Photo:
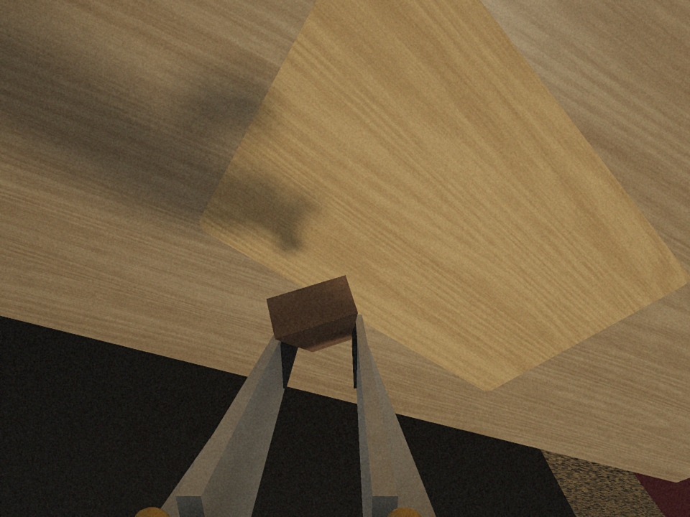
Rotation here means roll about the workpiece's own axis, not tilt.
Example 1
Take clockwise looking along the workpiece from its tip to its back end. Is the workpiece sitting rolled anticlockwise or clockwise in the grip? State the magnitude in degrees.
18° clockwise
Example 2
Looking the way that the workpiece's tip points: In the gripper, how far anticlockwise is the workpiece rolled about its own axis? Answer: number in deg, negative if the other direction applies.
18
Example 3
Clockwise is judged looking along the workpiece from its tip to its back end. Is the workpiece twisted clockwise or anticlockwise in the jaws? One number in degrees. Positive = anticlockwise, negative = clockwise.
-18
